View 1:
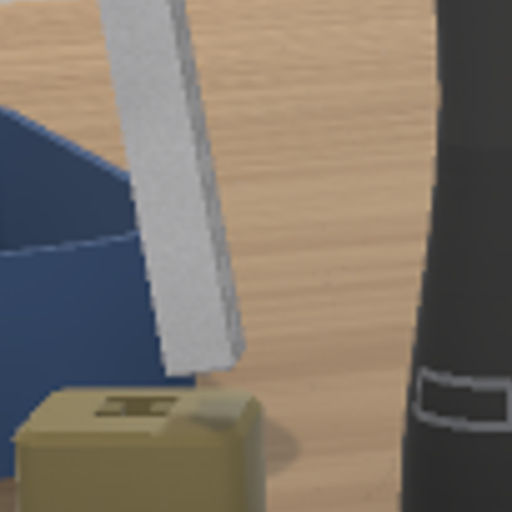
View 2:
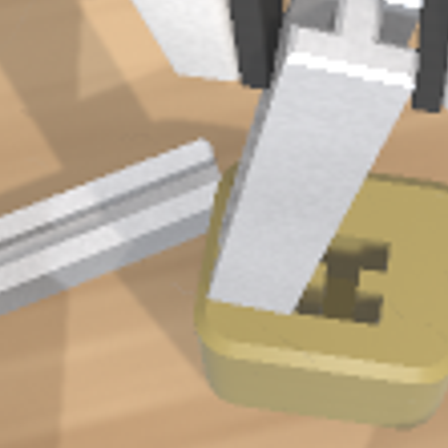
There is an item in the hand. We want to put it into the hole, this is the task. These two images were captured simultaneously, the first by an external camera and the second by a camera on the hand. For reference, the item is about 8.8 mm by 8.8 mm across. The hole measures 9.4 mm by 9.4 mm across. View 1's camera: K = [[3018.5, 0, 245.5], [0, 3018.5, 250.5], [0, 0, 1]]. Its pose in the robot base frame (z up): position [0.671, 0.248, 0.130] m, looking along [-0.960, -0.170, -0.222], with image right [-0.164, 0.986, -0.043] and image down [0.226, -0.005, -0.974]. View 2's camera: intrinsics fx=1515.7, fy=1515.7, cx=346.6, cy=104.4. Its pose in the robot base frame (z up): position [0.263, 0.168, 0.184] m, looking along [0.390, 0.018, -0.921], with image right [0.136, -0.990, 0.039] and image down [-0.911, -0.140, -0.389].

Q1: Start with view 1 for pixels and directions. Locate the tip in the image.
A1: (207, 365)
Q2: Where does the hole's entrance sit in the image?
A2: (136, 406)
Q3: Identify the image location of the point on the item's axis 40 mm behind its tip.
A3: (151, 57)
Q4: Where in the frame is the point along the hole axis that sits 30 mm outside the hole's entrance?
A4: (124, 175)
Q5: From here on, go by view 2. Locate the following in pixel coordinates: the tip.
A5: (255, 267)
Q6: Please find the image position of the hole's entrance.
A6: (342, 277)
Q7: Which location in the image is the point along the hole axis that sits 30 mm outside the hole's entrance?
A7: (354, 182)
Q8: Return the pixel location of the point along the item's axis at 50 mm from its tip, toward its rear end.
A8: (330, 85)
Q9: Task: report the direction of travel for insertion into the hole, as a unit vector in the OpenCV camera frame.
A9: [-0.04, 0.39, 0.92]
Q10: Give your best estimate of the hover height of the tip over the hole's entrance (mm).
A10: 5.0 mm
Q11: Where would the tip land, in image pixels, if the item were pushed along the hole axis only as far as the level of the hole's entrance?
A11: (256, 281)
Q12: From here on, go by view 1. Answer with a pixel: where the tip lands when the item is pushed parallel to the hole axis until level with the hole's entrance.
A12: (209, 403)
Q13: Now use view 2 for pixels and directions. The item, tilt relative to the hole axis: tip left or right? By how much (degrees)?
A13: Left, 7.4°
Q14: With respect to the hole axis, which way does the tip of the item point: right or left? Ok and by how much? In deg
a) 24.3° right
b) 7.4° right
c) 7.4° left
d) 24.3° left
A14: c
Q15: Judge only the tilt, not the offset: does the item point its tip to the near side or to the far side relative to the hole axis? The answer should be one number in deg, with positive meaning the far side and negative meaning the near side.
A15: 0.7
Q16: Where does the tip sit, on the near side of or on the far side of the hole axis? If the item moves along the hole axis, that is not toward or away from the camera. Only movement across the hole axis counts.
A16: Near side
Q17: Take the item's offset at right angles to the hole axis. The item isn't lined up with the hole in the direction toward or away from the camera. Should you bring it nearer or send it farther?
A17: Farther
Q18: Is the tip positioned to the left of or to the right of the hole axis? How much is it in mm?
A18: Left, 9.2 mm
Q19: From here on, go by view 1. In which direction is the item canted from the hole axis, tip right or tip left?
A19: Right
